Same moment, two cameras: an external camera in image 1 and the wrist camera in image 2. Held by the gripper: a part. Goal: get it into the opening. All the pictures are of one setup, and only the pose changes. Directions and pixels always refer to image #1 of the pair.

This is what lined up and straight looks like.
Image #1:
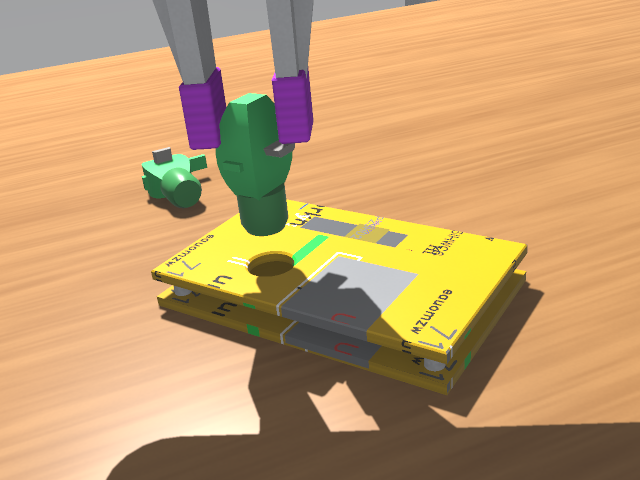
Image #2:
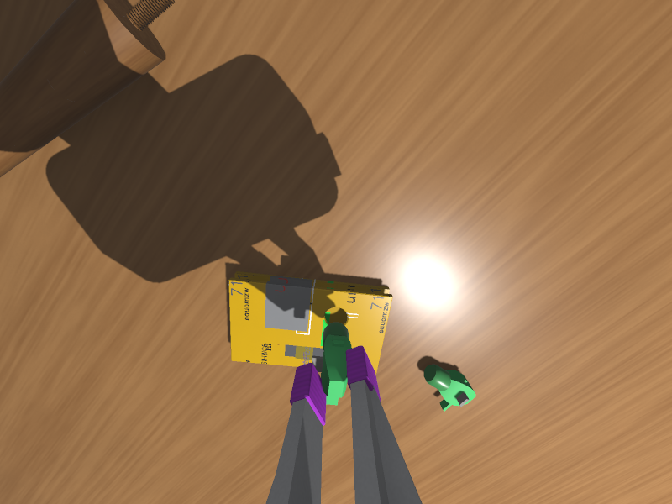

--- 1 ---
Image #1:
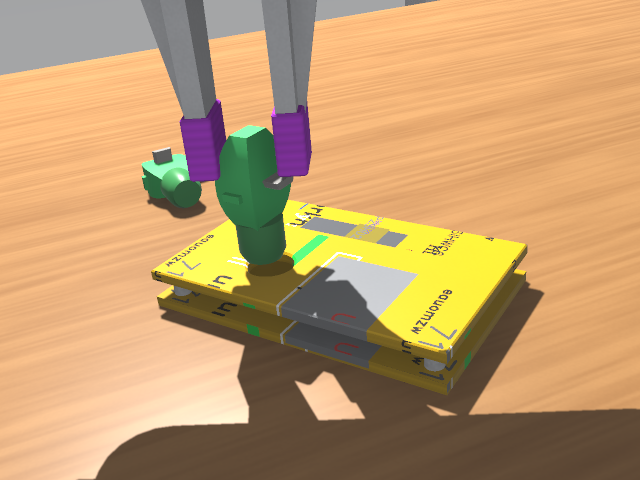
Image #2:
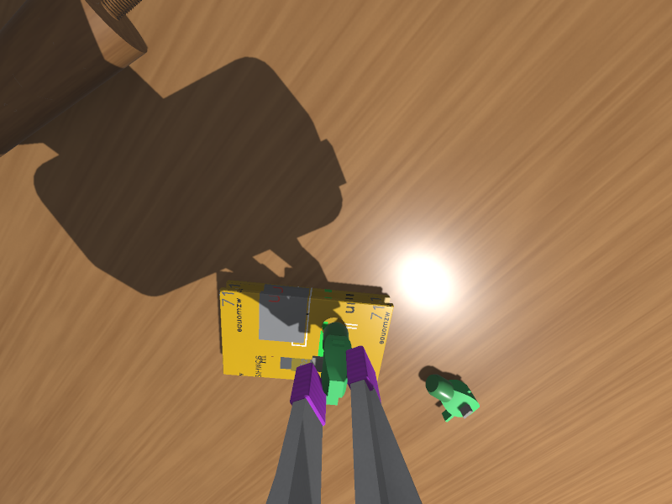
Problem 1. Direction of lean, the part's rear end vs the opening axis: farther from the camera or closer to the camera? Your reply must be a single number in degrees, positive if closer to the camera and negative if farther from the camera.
0.7

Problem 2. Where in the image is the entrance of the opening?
(270, 263)

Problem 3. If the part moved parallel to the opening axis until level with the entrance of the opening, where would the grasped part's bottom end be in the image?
(265, 265)

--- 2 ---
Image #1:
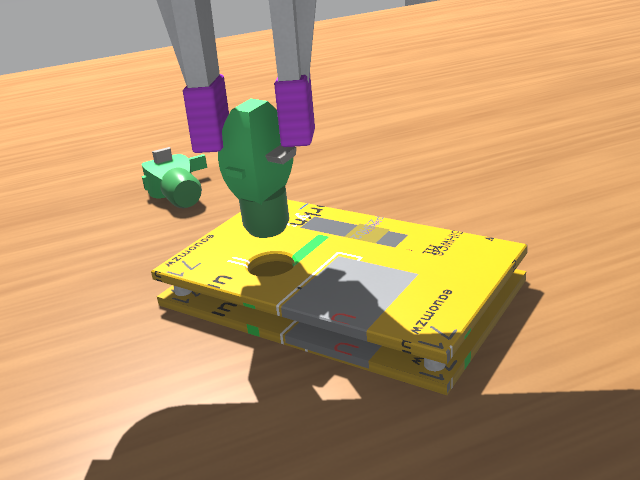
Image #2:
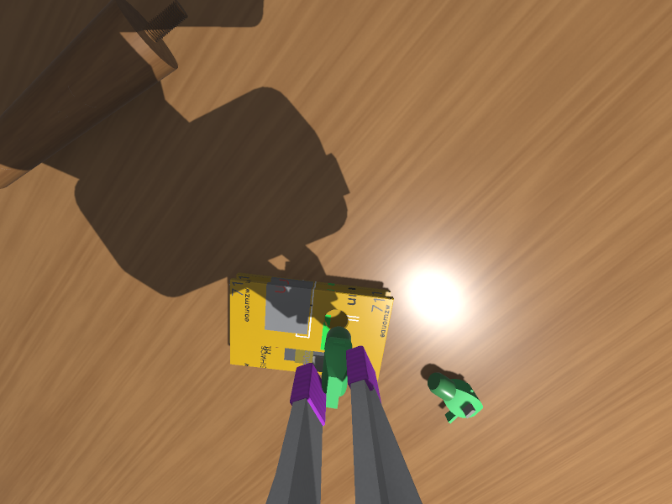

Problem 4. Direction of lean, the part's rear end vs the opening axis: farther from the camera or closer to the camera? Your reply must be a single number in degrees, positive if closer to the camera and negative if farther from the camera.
3.7

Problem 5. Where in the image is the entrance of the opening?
(270, 263)

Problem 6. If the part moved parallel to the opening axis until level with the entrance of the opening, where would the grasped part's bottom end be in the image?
(271, 257)
